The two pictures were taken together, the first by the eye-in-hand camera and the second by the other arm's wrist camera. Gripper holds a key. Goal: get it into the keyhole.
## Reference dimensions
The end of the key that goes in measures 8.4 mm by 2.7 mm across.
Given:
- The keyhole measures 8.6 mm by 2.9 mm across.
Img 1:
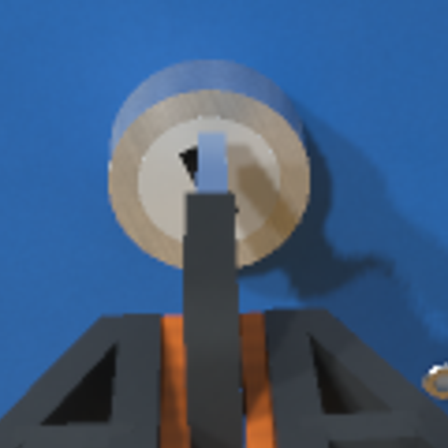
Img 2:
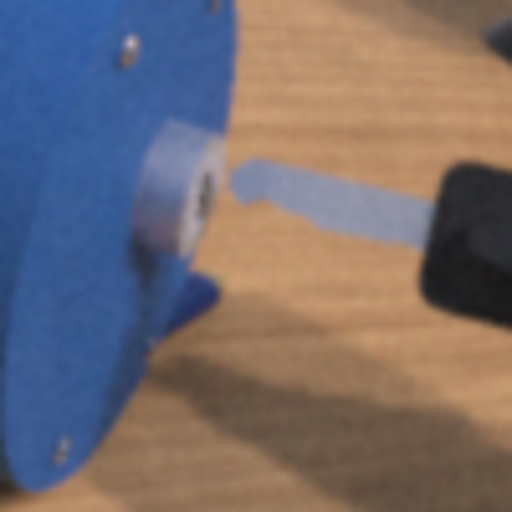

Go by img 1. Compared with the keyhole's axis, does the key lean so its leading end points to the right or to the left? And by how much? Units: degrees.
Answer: 1 degree right
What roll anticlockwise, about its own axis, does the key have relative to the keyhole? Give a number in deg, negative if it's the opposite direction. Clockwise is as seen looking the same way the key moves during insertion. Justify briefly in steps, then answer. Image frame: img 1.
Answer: Across its leading end, its midline runs from (199, 163) to (226, 162)
Matched to the keyhole, that would run from (200, 167) to (225, 157)
So it's rolled about 22° clockwise
Answer: -22
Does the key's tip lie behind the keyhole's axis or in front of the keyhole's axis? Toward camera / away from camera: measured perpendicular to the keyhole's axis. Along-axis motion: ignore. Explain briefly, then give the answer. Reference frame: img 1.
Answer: Img 1: leading end at (213, 162), keyhole at (209, 183)
Img 2: leading end at (230, 180), keyhole at (202, 197)
Let g be the gap along the axis, d the offset away from img 1's camera, and s the offset to the right in img 1
s ≈ 0.5 mm
In img 1 it looks -2.0 mm out along the axis: 0.44 g + 0.9 d = -2.0
In img 2 it looks 3.5 mm out along the axis: 0.97 g + 0.01 d + 0.24 s = 3.5
Solving: g = 3.5 mm, d = -3.9 mm
Answer: In front
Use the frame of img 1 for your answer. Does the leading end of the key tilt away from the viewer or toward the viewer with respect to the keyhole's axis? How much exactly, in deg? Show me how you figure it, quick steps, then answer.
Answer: If it were straight, the key would be seen about 25° from end-on
It's seen about 21° from end-on
Its rear end leans 25 - 21 = 4° toward the viewer, so its leading end points away from the viewer
Answer: 4 degrees away
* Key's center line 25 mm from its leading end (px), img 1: (214, 269)
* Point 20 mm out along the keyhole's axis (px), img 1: (214, 280)
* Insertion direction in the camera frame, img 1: [-0.05, -0.34, 0.94]
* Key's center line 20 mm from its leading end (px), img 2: (352, 209)
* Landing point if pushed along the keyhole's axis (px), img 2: (210, 173)
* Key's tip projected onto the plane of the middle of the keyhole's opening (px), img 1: (212, 147)
